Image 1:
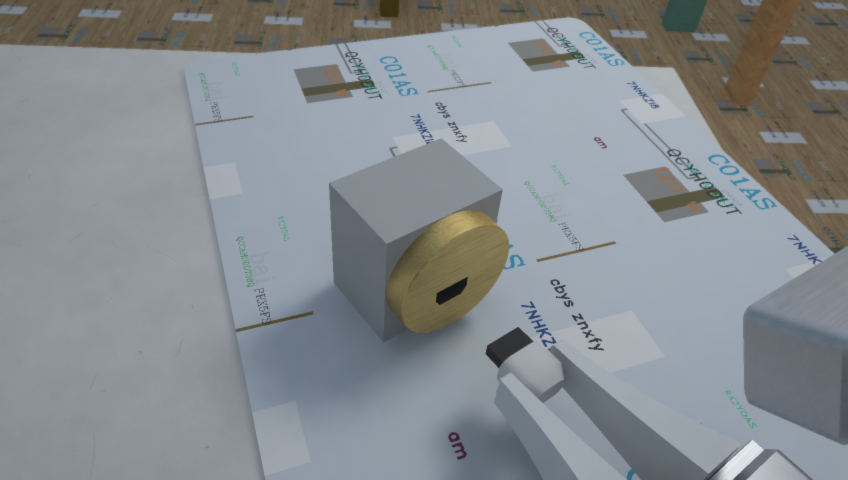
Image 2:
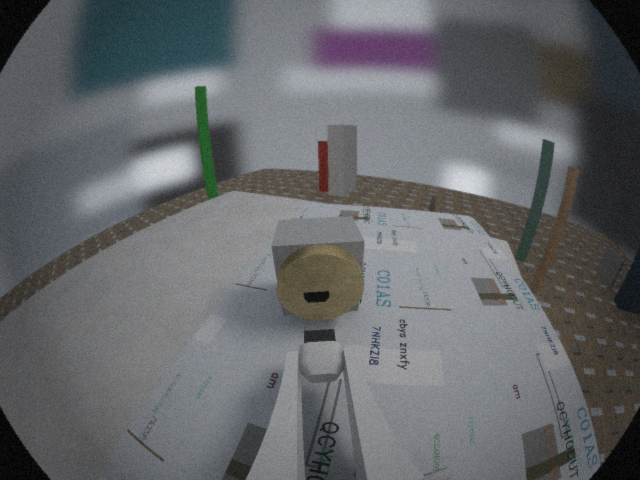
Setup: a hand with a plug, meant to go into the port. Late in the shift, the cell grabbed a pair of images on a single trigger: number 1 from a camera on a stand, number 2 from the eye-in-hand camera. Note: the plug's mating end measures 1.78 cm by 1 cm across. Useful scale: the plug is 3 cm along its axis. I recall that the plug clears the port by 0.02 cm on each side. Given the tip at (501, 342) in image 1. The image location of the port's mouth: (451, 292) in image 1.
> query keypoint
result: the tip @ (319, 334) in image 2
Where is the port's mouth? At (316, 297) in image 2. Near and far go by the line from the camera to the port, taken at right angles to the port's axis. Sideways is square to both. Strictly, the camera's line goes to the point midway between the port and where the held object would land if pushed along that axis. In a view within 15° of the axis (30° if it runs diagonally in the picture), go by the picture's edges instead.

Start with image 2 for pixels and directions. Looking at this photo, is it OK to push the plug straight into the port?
Yes. It's lined up and straight, so push it straight in.
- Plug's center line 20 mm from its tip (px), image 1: (533, 375)
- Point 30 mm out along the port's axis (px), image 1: (494, 336)
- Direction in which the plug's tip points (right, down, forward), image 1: [-0.60, -0.59, 0.55]
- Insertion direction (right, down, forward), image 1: [-0.60, -0.59, 0.55]
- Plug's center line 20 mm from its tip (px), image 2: (321, 362)
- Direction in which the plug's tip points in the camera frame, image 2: [-0.06, -0.47, 0.88]
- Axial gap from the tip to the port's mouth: 34.3 mm
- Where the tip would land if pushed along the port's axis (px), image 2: (316, 297)
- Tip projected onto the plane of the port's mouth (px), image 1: (451, 291)
